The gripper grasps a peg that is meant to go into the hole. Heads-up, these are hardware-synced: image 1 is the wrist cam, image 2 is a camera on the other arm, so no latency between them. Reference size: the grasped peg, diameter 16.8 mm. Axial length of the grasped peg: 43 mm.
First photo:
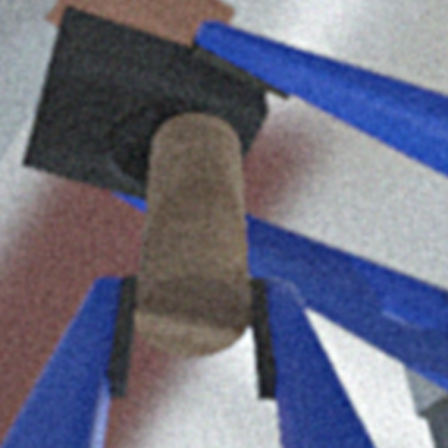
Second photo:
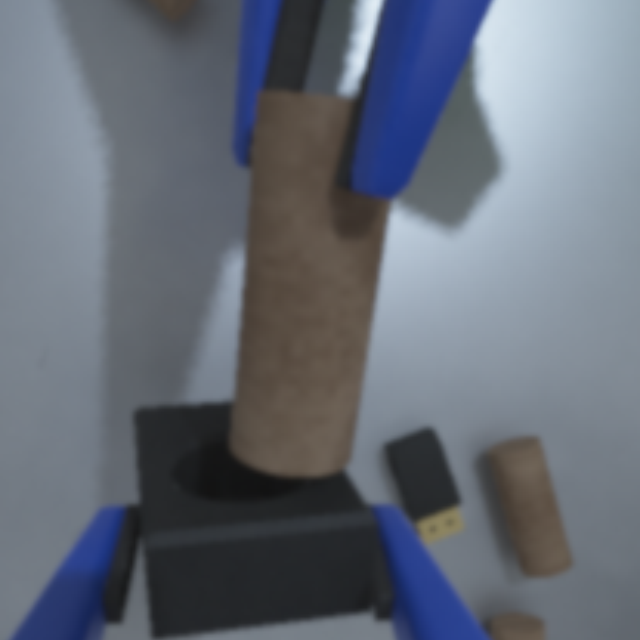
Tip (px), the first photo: (196, 152)
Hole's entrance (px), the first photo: (157, 150)
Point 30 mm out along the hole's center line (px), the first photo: (147, 263)
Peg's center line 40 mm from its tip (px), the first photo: (193, 303)
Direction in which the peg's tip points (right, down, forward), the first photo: [0.00, -0.61, 0.80]
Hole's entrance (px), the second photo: (241, 463)
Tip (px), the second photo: (291, 448)
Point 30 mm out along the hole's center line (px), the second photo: (237, 254)
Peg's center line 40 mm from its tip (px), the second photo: (328, 128)
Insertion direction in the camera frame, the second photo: [0.00, 0.88, 0.47]
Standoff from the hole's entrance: 4.7 mm
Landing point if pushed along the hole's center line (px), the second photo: (290, 479)
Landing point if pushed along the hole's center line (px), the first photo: (196, 136)
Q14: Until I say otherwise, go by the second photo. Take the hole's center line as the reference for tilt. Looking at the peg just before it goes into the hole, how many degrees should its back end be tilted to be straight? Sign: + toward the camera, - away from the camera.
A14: +2°
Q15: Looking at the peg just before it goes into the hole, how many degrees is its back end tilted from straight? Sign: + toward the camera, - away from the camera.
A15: -2°
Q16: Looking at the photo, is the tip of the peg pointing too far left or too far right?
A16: It's pointing too far left.
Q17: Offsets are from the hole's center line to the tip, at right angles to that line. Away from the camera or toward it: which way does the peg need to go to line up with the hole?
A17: away
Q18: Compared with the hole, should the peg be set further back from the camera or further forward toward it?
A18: Further back
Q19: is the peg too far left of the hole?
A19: no
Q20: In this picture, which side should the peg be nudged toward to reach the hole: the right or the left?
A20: It should be nudged toward the left.
